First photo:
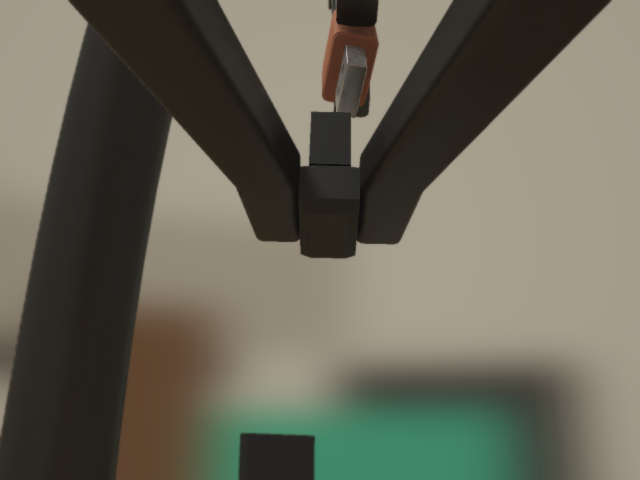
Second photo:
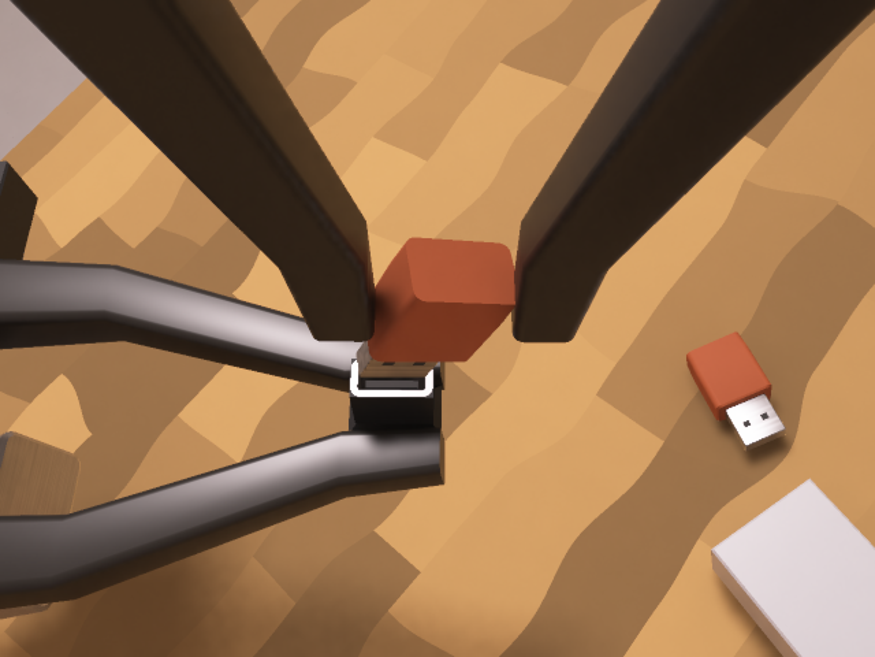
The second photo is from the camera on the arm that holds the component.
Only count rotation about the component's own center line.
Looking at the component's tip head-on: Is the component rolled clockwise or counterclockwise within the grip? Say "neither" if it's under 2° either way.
clockwise

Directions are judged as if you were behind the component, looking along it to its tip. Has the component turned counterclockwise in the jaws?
yes

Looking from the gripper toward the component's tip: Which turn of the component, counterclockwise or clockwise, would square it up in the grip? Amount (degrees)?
clockwise, 10°
